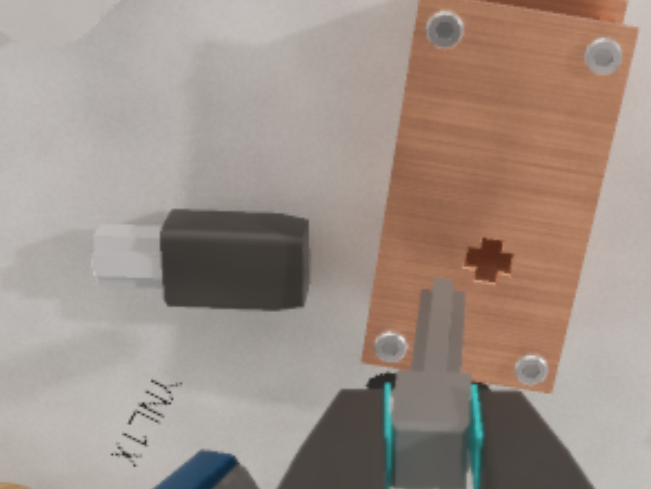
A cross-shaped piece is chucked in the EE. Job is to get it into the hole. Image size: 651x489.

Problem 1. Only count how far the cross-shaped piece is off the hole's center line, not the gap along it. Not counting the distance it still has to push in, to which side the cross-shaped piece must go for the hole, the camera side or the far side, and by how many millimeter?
To the camera side, 2.2 mm.

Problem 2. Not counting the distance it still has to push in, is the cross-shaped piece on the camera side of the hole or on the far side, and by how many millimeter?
On the far side, 2.2 mm.

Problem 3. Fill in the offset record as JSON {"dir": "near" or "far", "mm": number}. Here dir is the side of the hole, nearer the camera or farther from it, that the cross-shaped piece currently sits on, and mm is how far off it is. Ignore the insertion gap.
{"dir": "far", "mm": 2.2}

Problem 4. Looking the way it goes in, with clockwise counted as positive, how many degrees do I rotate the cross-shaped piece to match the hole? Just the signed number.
+8

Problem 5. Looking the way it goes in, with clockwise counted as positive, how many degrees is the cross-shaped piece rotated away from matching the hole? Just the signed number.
-8

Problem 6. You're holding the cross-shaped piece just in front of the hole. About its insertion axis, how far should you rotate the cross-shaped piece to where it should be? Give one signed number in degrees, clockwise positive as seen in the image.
+8°

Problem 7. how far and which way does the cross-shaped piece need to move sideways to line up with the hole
8.7 mm right
